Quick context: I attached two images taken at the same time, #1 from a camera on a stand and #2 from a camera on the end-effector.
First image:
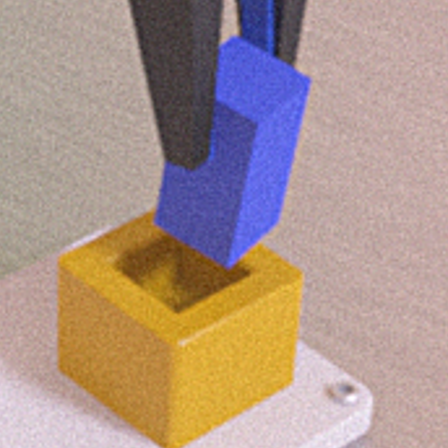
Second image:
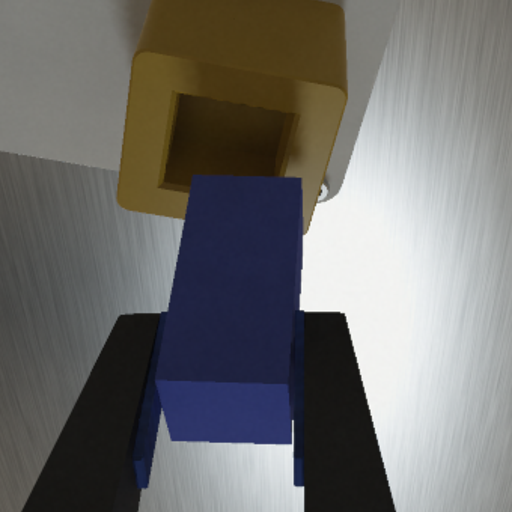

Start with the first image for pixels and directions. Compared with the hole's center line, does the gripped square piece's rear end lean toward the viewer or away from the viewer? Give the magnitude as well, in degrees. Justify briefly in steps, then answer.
Tip at (216, 223)
30 mm back along its center line: (242, 93)
If it were straight, that would be at (225, 80)
The difference has a component of 10.1 px toward the viewer
At about 3.27 px/mm, that's 10.1 / 3.27 = 3.1 mm
Its rear end leans asin(3.1 / 30) = 6° that way, so its tip points away from the viewer
So: Toward, 6 deg
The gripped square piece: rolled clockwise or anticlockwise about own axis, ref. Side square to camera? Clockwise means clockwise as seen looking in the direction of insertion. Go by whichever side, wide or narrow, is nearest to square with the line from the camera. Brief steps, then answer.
Across its tip, its midline runs from (179, 201) to (253, 245)
Square to the camera, that would run from (171, 213) to (261, 232)
So it's rolled about 27° clockwise
So: Clockwise
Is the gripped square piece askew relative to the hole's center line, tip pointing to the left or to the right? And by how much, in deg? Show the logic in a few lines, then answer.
Tip at (216, 223)
30 mm back along its center line: (242, 93)
If it were straight, that would be at (225, 80)
The difference has a component of 18.5 px to the right
At about 5.93 px/mm, that's 18.5 / 5.93 = 3.1 mm
Its rear end leans asin(3.1 / 30) = 6° that way, so its tip points to the left
So: Left, 6 deg
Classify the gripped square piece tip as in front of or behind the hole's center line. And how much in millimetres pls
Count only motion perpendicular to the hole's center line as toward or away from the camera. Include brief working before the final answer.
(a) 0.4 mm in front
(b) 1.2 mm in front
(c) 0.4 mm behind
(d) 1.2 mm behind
The first image: tip at (216, 223), hole at (180, 265)
The second image: tip at (250, 211), hole at (226, 152)
Let g be the gap along the axis, d the offset away from the first image's camera, and s the offset to the right in the first image
s ≈ 5.9 mm
In the first image it looks 7.9 mm out along the axis: 0.79 g + 0.61 d - 0.01 s = 7.9
In the second image it looks 8.5 mm out along the axis: 0.63 g - 0.53 d + 0.57 s = 8.5
Solving: g = 9.2 mm, d = 1.2 mm
So: d
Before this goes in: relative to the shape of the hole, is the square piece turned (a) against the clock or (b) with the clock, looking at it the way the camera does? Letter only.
a
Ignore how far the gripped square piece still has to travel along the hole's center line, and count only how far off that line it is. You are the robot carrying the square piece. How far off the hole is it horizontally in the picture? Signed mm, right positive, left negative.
+5.9 mm
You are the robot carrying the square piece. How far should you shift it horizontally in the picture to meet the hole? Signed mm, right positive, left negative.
-5.9 mm
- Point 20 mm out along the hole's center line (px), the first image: (185, 174)
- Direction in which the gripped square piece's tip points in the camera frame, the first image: [-0.18, 0.64, 0.75]
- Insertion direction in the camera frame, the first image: [-0.08, 0.72, 0.69]
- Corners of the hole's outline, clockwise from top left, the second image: (176, 95), (294, 117), (272, 204), (162, 185)
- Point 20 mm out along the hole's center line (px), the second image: (213, 240)
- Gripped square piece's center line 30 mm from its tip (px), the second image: (229, 390)
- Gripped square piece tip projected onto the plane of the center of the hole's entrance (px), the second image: (254, 173)
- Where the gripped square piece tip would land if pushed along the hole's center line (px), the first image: (214, 263)
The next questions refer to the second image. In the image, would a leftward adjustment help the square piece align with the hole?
Yes
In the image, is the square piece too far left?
No
